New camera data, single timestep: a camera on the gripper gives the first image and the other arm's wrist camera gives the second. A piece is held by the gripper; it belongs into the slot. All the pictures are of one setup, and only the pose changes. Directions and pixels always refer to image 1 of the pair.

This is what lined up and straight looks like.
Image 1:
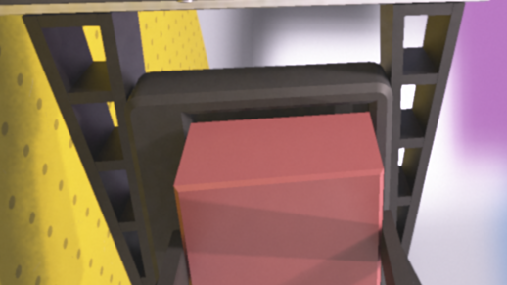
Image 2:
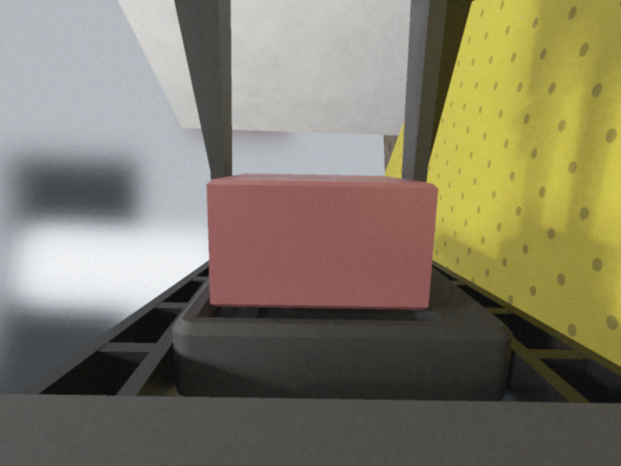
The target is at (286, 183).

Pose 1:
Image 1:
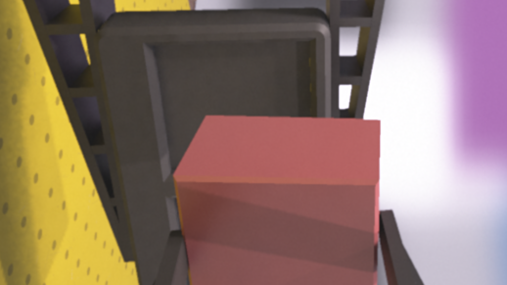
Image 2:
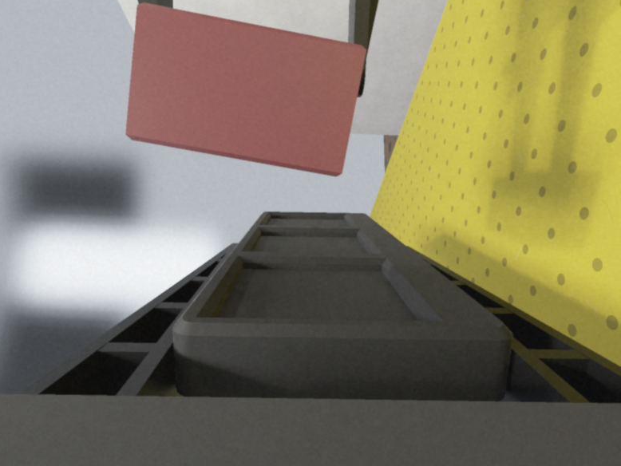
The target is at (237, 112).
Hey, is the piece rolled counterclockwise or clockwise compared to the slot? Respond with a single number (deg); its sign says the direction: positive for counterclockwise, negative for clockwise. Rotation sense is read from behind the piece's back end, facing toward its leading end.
1
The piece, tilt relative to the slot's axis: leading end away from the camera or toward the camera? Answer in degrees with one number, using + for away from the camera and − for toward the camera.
-1
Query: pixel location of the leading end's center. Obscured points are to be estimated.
(297, 185)
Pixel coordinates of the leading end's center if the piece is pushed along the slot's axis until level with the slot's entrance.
(296, 124)

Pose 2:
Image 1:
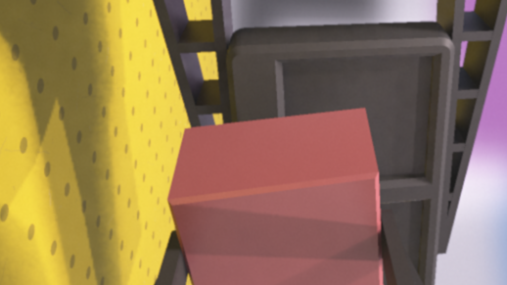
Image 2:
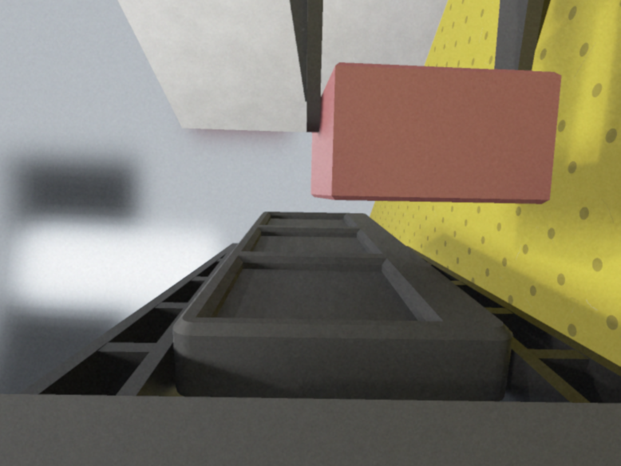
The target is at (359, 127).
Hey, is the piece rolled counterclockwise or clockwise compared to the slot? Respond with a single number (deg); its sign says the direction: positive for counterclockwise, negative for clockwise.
4
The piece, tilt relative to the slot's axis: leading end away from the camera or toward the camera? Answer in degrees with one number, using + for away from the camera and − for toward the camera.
-4
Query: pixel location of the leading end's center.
(286, 182)
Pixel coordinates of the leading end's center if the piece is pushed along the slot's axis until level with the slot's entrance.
(286, 137)

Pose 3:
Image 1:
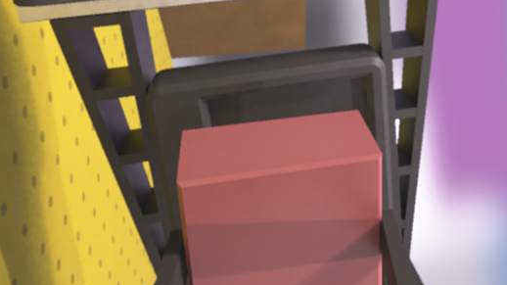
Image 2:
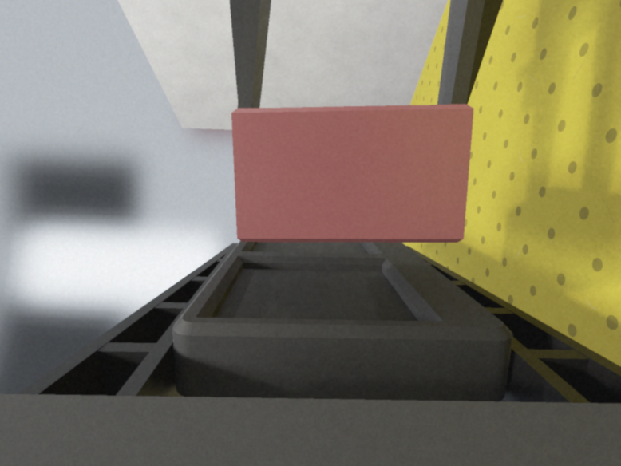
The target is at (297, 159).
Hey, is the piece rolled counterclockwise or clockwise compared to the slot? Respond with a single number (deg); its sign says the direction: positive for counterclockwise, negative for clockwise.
-3
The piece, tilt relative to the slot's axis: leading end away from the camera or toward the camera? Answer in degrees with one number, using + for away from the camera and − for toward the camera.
0
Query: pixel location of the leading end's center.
(278, 192)
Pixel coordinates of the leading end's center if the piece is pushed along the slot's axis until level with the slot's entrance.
(274, 164)

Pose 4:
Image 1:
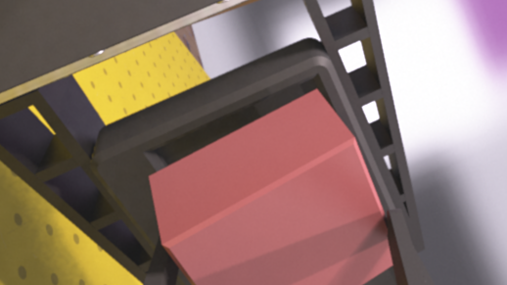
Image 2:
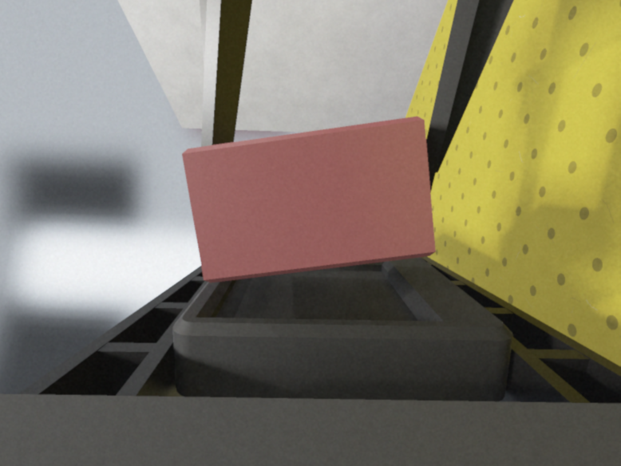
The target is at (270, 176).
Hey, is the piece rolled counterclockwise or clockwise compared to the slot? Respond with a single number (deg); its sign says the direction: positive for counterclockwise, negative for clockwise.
-2
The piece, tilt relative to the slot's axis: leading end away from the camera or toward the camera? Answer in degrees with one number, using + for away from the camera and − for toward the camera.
-1
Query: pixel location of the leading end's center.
(268, 189)
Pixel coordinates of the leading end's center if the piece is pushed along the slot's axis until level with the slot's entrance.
(264, 169)
